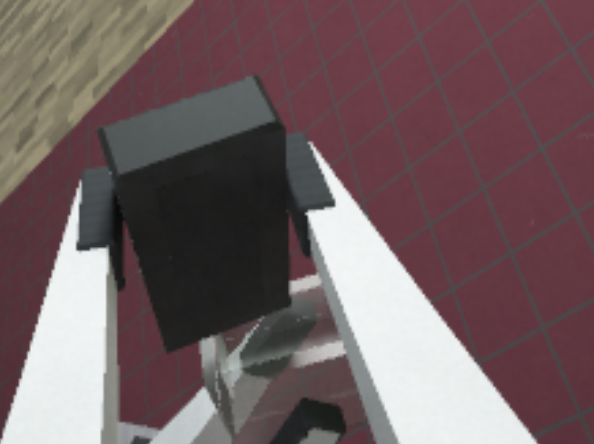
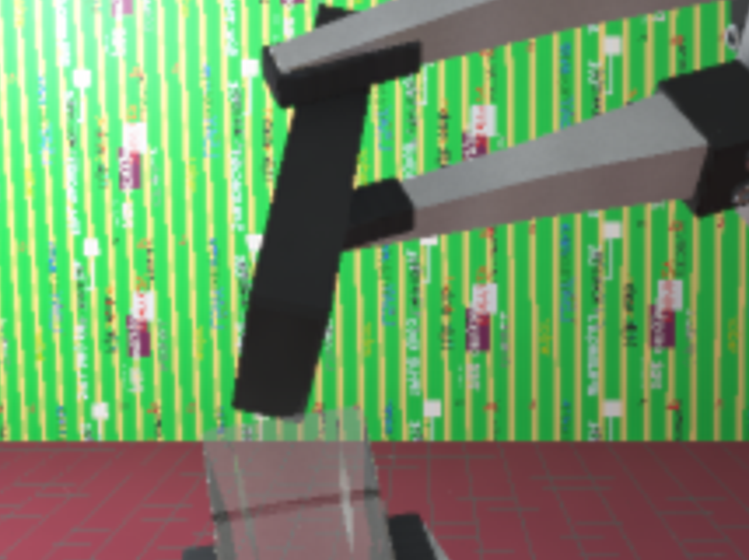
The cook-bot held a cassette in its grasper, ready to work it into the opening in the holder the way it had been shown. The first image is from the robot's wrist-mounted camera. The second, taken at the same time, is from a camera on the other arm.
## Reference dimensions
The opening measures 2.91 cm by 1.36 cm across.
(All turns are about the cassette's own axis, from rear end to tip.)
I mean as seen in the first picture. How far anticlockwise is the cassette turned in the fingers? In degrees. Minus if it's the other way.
11
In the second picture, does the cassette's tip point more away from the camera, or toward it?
toward
